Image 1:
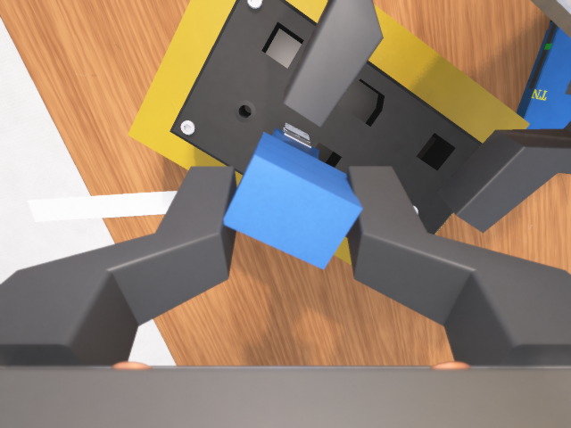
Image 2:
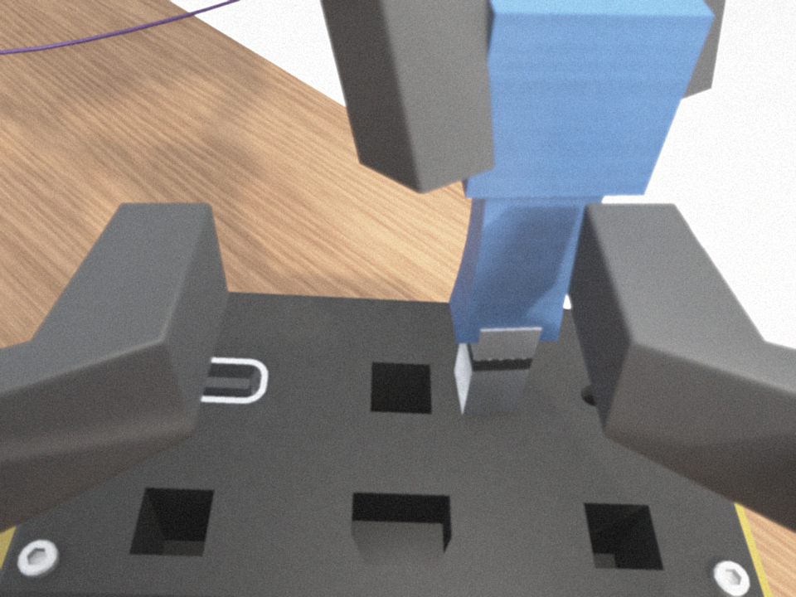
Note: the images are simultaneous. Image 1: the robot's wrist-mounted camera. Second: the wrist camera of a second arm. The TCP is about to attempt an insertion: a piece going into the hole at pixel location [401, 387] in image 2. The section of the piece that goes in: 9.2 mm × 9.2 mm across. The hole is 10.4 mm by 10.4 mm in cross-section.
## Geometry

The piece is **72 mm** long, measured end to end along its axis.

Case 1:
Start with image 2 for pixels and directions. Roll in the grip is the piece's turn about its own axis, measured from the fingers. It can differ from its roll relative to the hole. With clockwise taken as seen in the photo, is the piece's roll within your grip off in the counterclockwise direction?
No
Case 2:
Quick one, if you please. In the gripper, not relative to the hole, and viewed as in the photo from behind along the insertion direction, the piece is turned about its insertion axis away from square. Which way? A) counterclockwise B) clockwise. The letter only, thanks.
B
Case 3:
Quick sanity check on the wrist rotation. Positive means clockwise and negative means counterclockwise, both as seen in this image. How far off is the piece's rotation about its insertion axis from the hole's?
-5°
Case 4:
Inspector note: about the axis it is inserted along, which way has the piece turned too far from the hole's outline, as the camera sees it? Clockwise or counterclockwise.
counterclockwise
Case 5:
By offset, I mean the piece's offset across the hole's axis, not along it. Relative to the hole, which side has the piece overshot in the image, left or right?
Right
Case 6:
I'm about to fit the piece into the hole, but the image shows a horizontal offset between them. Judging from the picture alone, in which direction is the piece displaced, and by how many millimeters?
Right, 14.2 mm.
